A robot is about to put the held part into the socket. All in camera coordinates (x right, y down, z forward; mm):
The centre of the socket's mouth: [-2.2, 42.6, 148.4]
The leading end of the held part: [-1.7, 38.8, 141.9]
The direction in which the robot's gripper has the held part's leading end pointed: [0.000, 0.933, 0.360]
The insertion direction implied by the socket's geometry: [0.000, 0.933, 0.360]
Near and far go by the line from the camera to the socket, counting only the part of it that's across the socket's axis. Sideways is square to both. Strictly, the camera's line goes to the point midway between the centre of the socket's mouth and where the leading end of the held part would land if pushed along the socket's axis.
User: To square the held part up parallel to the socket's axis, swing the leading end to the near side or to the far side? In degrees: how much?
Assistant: 0.0°
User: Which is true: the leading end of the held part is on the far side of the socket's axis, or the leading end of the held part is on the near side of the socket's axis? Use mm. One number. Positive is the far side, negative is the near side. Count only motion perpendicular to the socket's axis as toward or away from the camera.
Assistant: -4.7
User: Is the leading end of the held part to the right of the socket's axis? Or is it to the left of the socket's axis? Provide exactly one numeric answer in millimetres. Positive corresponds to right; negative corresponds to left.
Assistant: +0.4
